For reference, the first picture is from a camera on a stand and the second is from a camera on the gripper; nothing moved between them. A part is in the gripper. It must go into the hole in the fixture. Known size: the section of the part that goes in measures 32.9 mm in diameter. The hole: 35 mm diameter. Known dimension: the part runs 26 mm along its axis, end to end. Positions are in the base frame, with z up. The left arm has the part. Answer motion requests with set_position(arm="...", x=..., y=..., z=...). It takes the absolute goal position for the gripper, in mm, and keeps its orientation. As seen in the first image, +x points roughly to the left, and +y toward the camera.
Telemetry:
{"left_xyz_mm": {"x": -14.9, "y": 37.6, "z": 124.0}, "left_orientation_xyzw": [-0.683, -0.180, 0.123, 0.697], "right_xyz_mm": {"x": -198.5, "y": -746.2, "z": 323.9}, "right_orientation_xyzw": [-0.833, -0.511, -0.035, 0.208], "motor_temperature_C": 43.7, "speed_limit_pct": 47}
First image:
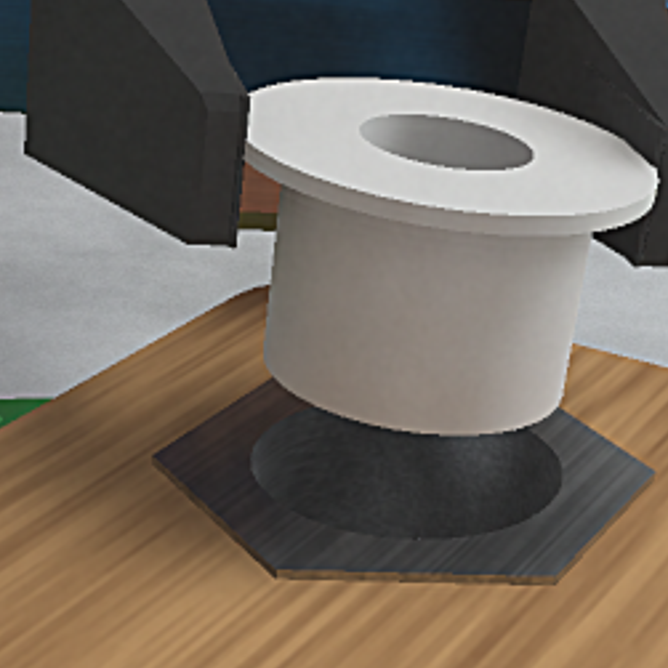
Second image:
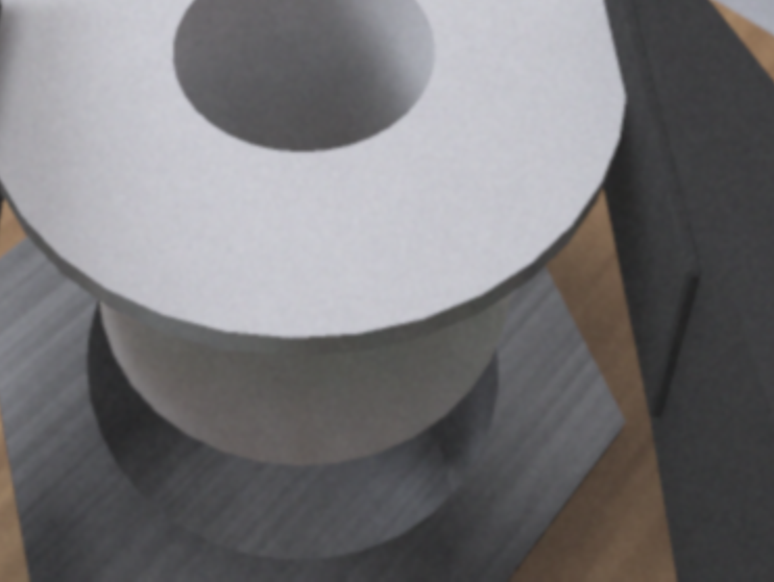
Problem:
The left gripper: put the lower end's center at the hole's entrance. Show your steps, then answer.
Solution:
Now at {"x": -14.9, "y": 37.6, "z": 124.0}
Move by {"x": 0.1, "y": -0.2, "z": -11.6}
x: -14.9 + 0.1 = -14.8
y: 37.6 - 0.2 = 37.4
z: 124.0 - 11.6 = 112.4
Answer: set_position(arm="left", x=-14.8, y=37.4, z=112.4)

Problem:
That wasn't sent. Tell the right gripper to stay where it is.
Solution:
set_position(arm="right", x=-198.5, y=-746.2, z=323.9)
